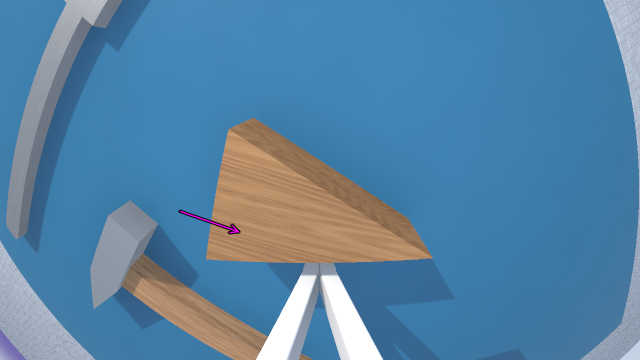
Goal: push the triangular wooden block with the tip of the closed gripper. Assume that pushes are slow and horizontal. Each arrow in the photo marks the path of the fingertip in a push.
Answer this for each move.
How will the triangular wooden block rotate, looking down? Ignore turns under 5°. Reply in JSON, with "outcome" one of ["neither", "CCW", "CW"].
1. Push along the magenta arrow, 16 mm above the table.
{"outcome": "CCW"}
